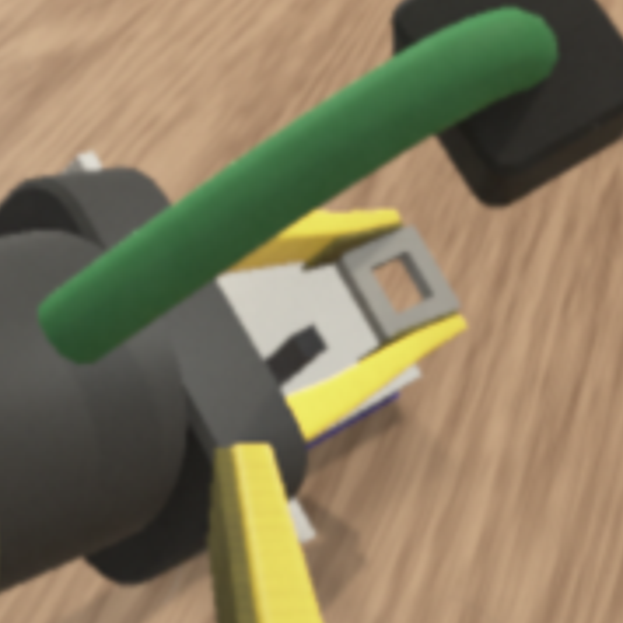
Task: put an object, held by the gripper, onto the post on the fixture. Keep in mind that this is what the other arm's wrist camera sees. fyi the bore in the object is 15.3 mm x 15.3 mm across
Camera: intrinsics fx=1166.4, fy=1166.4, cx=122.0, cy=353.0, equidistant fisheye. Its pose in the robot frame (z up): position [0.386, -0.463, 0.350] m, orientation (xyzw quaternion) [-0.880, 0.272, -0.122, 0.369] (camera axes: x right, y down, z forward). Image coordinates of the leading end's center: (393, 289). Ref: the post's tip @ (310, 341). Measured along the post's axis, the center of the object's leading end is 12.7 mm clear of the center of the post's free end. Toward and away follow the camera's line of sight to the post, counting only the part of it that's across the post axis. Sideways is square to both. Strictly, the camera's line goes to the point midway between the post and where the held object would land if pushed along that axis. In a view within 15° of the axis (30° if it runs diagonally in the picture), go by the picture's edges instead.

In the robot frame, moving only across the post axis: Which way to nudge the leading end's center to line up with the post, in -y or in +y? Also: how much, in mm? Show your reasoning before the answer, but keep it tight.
Move down in the image ≈ -4.7 mm, along [0.20, -0.87, -0.46]
Move away from the camera ≈ -25.8 mm, along [0.98, 0.17, 0.09]
y: -4.7 × -0.87 + -25.8 × 0.17 = -0.3 mm
Answer: 0.3 mm -y
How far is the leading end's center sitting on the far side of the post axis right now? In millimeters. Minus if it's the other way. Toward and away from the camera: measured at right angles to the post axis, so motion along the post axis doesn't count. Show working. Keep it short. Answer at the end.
Leading end at (393, 289), post at (310, 341)
Gap along the axis ≈ 12.7 mm
Pushed straight on, it lands at (373, 306)
Its miss has a component of 70.3 px away from the camera
Scale that way ≈ 2.72 px/mm
Offset = 70.3 / 2.72 = 25.8 mm
Answer: 25.8
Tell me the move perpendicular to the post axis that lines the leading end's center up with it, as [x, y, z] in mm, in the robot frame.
[-26.2, -0.4, -0.2]
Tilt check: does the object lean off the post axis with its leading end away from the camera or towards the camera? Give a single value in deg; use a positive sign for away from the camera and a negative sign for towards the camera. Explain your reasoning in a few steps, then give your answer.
Leading end at (393, 289)
10 mm back along its center line: (408, 276)
If it were straight, that would be at (409, 275)
The difference has a component of 0.9 px towards the camera
At about 2.66 px/mm, that's 0.9 / 2.66 = 0.3 mm
Its tail end leans asin(0.3 / 10) = 2° that way, so its leading end points away from the camera
Answer: 2
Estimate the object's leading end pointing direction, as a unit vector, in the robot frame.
[0.03, 0.48, -0.88]
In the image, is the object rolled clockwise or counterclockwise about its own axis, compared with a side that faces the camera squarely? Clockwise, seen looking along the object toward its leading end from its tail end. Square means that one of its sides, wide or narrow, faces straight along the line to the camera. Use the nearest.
clockwise
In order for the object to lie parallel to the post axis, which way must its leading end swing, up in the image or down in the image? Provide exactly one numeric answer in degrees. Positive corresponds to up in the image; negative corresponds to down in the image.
-1
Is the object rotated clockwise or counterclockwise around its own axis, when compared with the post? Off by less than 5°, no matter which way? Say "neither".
neither
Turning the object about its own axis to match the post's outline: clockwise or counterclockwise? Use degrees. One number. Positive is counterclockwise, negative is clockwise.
2
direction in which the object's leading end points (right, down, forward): [-0.26, 0.33, 0.91]
